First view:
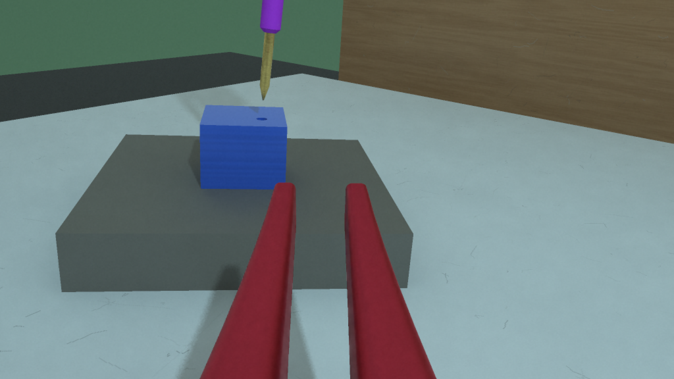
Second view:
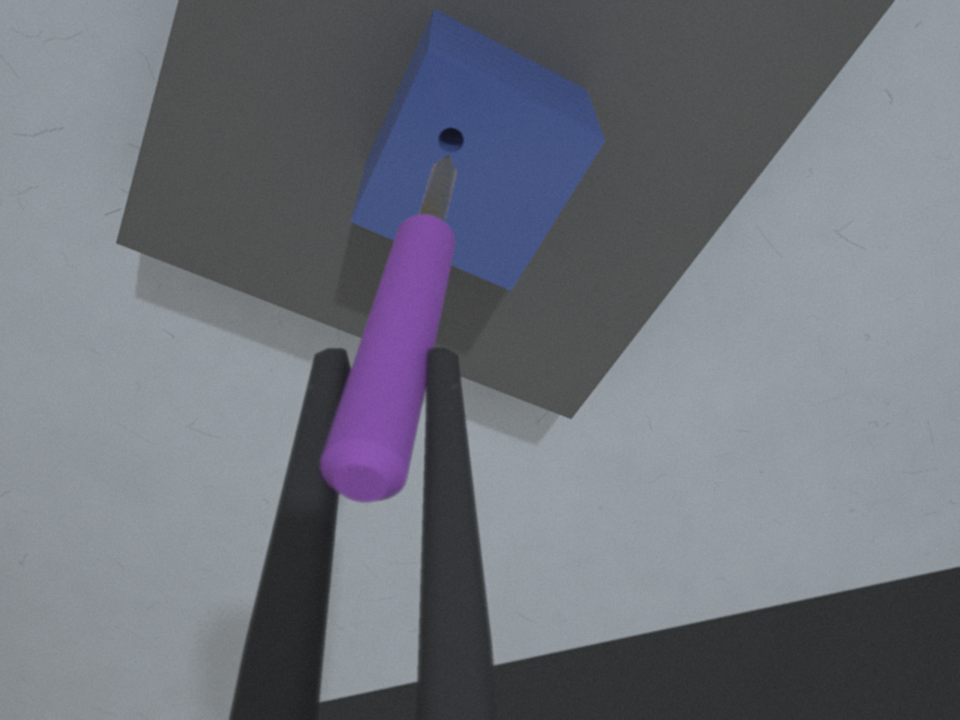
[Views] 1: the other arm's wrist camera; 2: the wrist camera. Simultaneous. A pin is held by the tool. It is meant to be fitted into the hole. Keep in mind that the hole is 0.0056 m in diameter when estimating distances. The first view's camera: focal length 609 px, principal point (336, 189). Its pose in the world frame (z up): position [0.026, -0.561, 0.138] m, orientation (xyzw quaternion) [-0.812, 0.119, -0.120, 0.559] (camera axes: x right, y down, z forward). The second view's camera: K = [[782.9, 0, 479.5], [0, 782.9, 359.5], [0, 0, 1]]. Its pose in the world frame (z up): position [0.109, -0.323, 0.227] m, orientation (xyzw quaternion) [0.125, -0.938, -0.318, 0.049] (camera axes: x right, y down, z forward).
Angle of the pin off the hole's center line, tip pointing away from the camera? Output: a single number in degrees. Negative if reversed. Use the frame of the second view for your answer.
-1
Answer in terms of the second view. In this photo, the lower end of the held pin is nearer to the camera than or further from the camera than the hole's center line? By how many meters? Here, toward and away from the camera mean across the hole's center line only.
nearer, 0.0003 m
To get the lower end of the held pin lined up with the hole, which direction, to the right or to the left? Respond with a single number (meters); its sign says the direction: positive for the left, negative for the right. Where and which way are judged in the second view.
-0.0004
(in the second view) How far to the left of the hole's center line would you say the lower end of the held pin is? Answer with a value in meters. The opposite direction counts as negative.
0.0004
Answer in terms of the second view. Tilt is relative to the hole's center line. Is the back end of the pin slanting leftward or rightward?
It slants leftward.
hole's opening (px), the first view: (261, 118)
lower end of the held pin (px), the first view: (263, 100)
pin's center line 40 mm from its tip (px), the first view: (271, 20)
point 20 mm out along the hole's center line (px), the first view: (262, 80)
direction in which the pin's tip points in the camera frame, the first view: [-0.13, 0.95, 0.29]
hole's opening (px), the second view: (451, 140)
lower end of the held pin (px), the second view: (448, 156)
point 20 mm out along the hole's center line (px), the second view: (449, 179)
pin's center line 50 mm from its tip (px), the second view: (413, 284)
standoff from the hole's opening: 0.0098 m
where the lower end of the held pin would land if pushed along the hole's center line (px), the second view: (449, 138)
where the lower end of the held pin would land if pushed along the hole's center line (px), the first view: (262, 119)
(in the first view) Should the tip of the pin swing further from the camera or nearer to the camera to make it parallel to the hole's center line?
further
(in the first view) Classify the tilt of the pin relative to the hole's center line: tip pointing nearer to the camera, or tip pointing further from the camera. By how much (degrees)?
nearer, 3°
